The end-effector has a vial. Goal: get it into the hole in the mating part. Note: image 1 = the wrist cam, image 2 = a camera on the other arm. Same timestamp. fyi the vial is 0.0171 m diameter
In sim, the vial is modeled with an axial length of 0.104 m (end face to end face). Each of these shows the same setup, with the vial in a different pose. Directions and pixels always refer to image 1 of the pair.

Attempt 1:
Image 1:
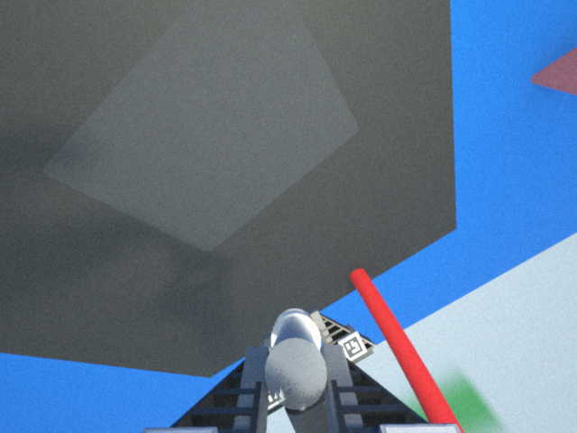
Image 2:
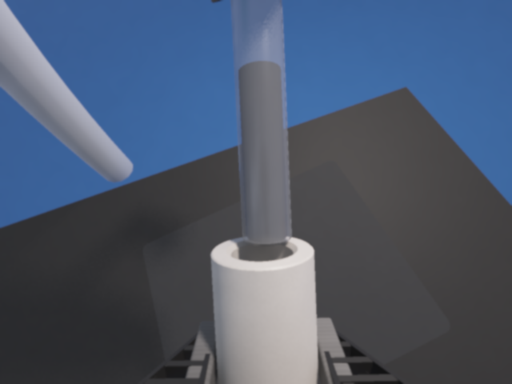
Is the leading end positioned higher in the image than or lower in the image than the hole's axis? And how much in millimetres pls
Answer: 6.2 mm higher

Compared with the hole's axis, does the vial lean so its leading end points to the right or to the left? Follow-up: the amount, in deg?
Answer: 0°

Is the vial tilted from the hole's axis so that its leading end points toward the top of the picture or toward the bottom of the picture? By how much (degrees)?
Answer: 0°
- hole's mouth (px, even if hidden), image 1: [295, 340]
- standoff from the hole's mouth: 1.2 mm

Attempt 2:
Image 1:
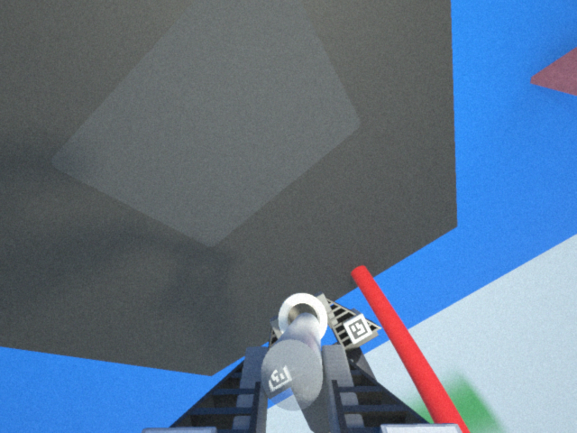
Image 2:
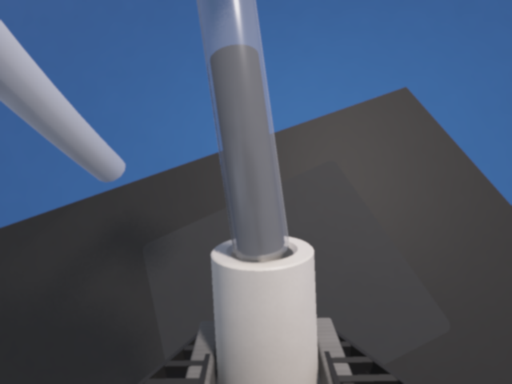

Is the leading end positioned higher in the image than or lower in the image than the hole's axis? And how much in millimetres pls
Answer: 4.5 mm lower

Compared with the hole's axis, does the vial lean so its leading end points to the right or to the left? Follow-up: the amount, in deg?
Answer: 5° right

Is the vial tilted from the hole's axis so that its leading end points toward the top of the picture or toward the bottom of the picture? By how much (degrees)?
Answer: 2° up
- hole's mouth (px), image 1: [302, 319]
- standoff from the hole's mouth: 0.9 mm

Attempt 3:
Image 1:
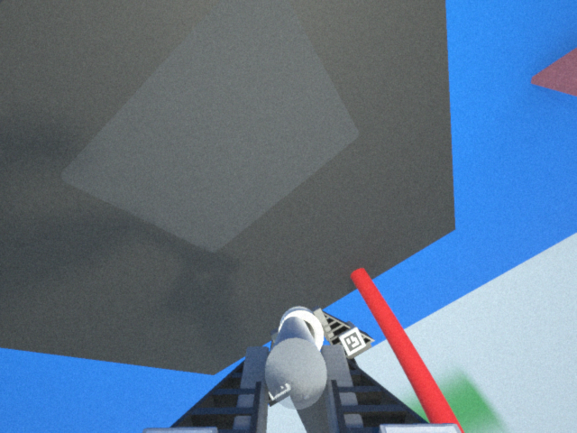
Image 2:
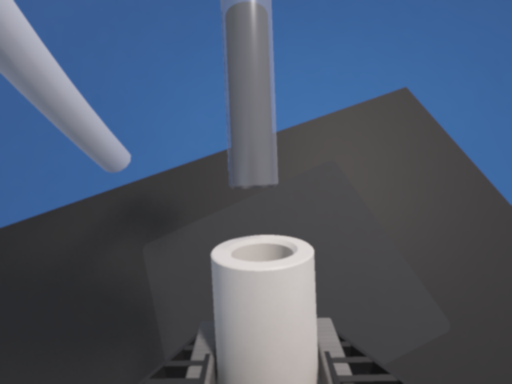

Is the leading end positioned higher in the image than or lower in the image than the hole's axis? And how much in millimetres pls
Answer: 5.1 mm higher

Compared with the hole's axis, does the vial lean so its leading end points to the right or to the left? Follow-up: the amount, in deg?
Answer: 0°

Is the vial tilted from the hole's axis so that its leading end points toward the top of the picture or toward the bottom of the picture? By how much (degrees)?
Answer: 0°
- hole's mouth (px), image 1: [300, 334]
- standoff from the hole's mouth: 19.7 mm

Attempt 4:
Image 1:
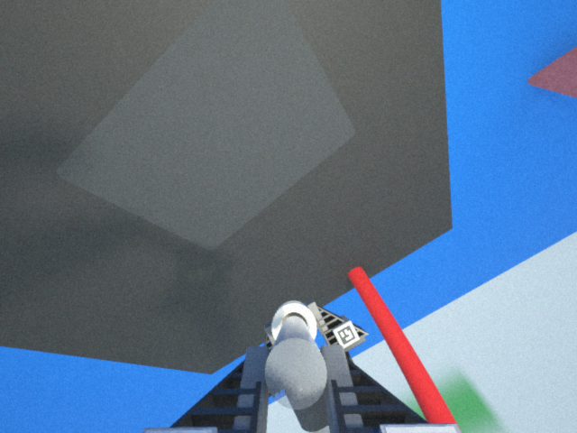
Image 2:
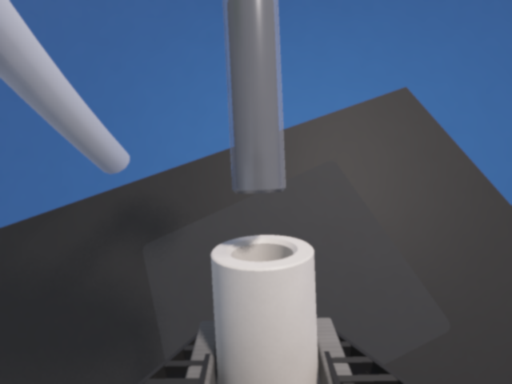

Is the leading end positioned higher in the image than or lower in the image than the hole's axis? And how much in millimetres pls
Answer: 0.0 mm

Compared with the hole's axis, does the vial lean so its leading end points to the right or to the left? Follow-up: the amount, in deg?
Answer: 0°

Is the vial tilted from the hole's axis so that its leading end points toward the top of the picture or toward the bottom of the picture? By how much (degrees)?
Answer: 0°
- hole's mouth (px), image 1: [294, 327]
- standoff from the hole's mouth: 18.6 mm

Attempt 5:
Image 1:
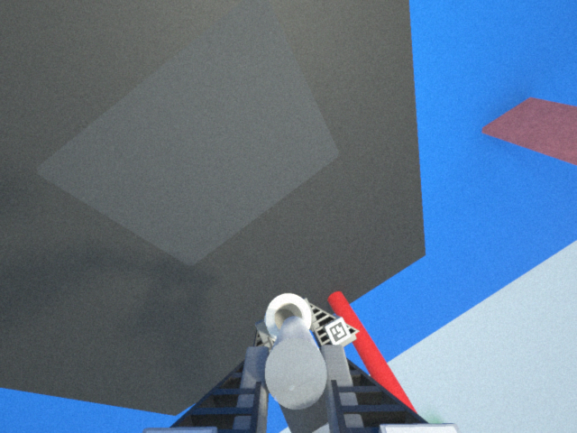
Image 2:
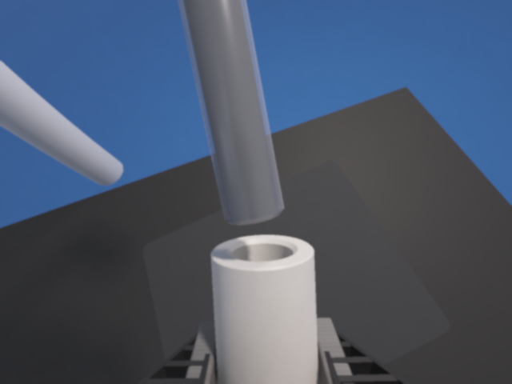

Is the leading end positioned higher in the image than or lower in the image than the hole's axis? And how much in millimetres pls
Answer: 8.6 mm lower

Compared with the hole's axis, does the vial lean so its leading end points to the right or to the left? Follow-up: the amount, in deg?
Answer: 6° right

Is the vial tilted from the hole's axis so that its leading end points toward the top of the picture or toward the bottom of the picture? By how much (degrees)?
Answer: 7° up
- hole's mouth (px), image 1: [288, 317]
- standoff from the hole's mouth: 12.3 mm
